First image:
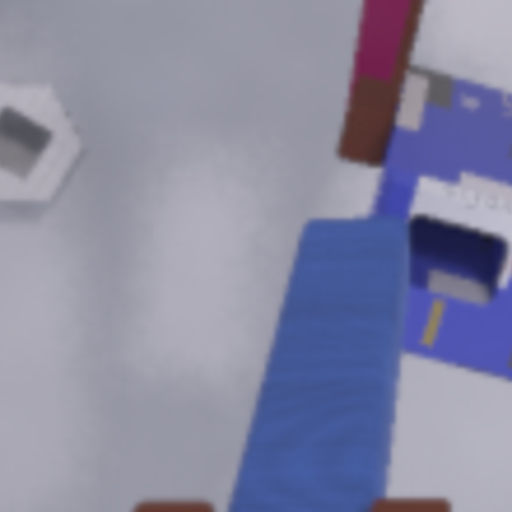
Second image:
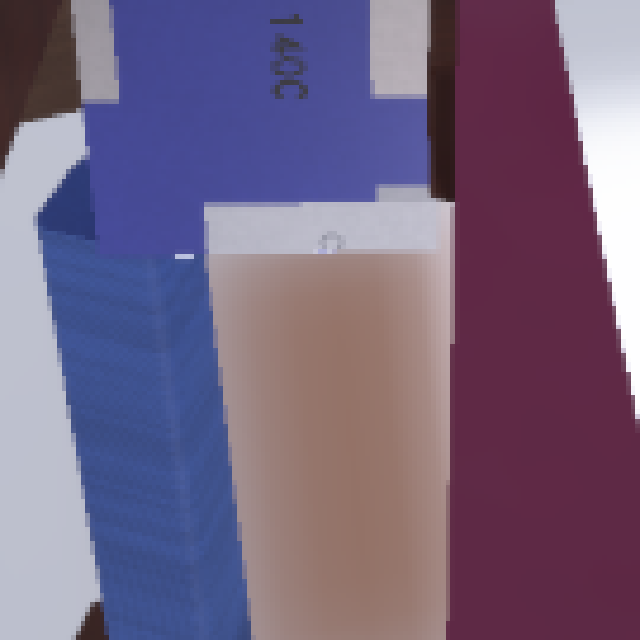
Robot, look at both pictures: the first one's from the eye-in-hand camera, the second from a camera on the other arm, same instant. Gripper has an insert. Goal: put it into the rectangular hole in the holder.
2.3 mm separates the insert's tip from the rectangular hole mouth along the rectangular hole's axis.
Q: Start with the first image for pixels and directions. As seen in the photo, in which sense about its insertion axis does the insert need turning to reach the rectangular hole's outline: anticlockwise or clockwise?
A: clockwise
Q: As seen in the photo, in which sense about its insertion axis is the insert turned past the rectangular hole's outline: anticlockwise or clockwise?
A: anticlockwise
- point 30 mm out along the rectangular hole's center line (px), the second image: [258, 465]
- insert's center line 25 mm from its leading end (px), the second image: [150, 424]
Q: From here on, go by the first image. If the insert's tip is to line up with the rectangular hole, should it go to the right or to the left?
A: right
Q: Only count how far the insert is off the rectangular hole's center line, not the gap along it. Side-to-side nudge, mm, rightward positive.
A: 10.2 mm
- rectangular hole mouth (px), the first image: [451, 259]
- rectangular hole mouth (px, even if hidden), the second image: [240, 188]
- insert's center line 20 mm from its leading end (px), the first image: [340, 340]
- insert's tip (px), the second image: [117, 202]
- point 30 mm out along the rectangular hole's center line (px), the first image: [438, 387]
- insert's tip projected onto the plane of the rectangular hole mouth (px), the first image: [358, 244]
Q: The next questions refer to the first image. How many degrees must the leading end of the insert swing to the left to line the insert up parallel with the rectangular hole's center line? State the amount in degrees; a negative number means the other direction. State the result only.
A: -1
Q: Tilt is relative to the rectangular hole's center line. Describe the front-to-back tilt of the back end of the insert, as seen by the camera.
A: Leaning away from the camera
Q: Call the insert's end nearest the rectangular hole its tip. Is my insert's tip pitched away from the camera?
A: No.
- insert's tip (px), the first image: [356, 252]
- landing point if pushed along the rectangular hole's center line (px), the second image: [114, 180]
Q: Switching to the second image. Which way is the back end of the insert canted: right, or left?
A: It's canted right.
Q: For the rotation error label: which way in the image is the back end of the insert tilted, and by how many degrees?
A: Right, 2°
